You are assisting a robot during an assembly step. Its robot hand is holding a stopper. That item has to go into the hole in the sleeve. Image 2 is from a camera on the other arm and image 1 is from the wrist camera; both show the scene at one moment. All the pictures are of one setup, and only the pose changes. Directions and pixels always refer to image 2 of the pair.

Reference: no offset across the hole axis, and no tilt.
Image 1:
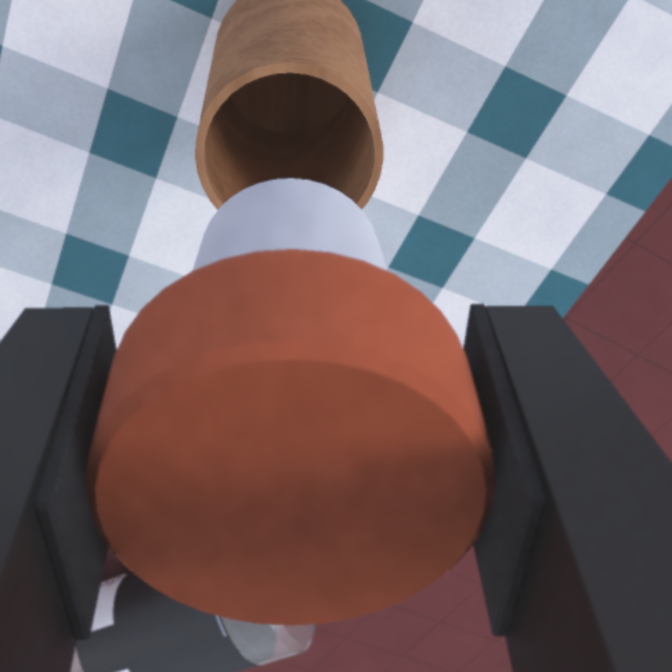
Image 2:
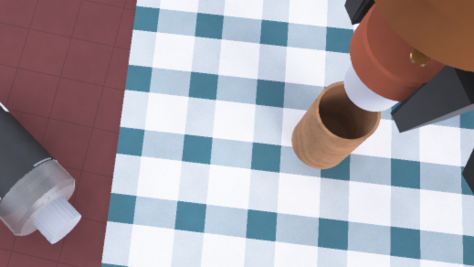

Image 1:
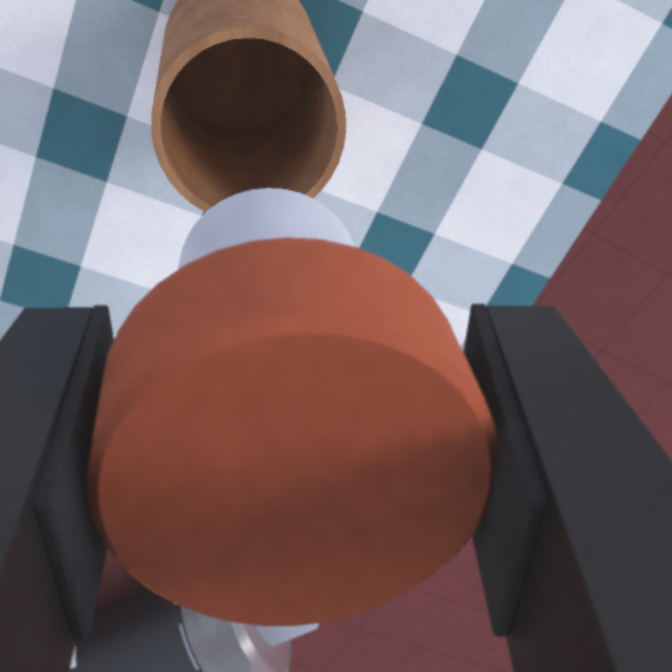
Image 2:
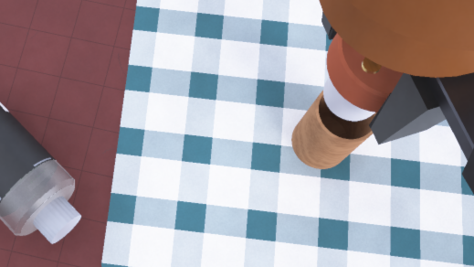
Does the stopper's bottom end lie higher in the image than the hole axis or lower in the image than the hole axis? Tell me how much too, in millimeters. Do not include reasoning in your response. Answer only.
3.1 mm lower

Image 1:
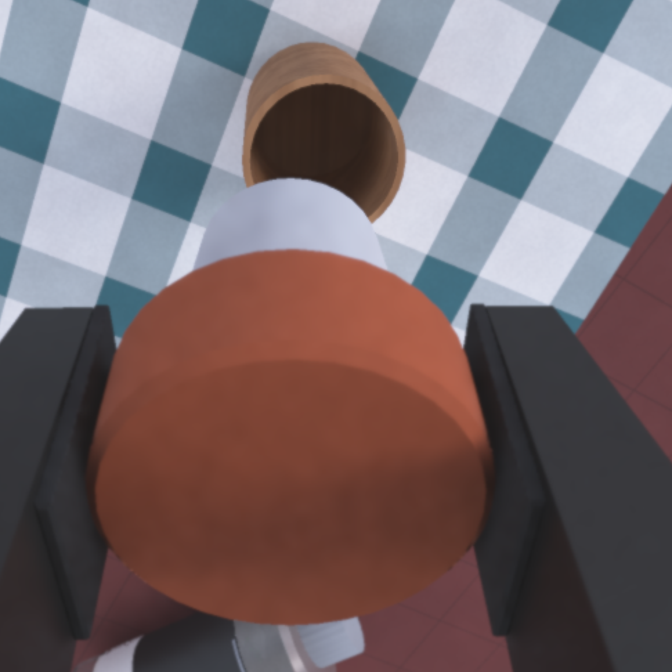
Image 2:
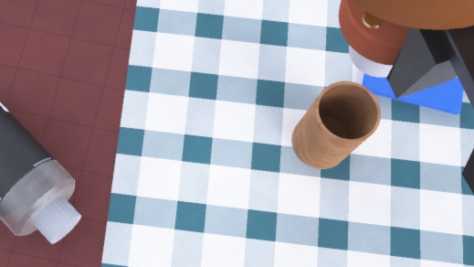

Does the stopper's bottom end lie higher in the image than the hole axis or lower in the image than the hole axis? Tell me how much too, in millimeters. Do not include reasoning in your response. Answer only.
6.6 mm higher
